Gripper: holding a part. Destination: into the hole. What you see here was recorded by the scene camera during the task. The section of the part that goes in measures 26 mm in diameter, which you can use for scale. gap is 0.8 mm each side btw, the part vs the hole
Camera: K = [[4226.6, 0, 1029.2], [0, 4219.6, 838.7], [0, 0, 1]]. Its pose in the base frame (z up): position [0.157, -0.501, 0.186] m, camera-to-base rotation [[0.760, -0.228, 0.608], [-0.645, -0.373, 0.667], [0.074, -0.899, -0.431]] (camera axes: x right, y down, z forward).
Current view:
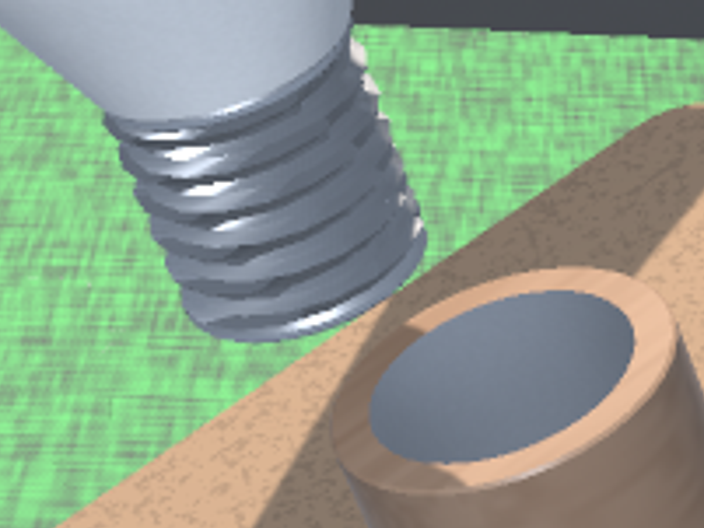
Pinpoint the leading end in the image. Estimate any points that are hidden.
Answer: (308, 275)
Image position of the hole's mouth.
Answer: (501, 375)
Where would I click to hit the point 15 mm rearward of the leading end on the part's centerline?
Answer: (258, 146)
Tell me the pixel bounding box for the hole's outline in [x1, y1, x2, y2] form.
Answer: [368, 290, 635, 463]
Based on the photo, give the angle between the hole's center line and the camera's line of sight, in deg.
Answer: 58.1
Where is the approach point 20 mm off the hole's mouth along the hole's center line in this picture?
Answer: (431, 209)
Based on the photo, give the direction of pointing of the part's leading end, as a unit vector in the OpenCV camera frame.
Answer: [0.22, 0.75, 0.62]
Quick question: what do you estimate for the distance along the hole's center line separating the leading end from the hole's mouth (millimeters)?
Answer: 10
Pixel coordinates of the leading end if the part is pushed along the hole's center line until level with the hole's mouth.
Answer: (343, 353)
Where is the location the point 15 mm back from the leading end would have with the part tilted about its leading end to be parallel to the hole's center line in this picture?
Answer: (252, 150)
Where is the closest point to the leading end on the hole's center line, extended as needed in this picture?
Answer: (467, 295)
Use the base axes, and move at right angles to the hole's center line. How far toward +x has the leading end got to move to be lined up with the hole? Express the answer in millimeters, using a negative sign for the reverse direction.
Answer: +6
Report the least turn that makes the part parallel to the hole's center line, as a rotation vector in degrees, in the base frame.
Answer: [1, -3, 0]
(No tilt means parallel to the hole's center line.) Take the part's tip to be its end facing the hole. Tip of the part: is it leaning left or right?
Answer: Left.
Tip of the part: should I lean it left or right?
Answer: Right.
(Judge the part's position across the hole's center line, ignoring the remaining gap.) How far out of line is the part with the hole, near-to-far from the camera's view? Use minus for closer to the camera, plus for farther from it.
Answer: +15 mm
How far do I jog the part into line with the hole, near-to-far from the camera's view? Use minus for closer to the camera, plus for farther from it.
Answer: -15 mm
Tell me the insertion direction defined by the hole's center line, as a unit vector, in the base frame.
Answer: [0.42, 0.00, -0.91]
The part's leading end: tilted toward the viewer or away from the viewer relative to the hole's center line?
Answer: Toward
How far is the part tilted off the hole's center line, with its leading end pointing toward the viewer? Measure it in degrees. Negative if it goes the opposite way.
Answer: +1.8
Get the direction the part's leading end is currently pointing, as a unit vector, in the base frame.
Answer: [0.37, -0.01, -0.93]
